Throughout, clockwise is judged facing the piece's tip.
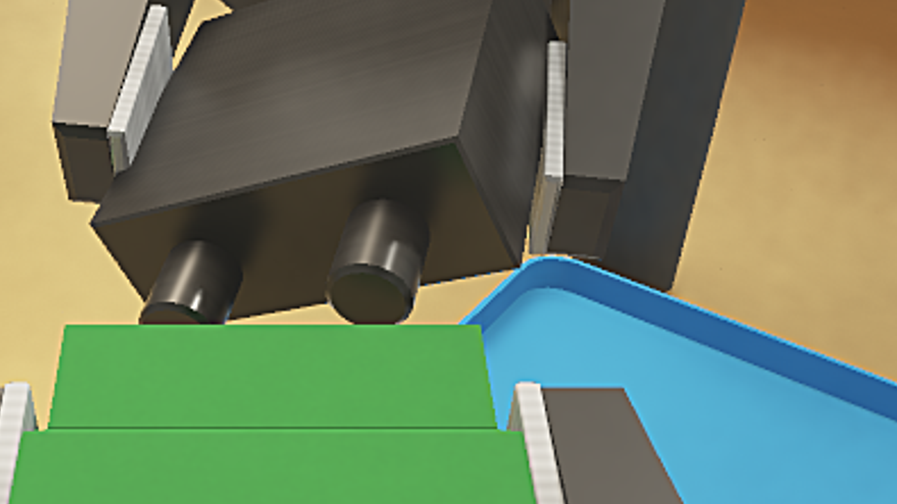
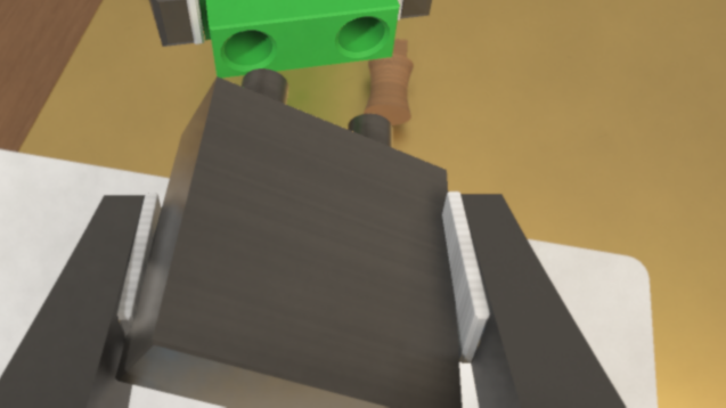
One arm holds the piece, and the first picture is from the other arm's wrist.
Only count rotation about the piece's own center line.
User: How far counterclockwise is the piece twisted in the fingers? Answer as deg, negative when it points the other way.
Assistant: 27
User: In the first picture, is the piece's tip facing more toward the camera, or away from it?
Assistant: toward
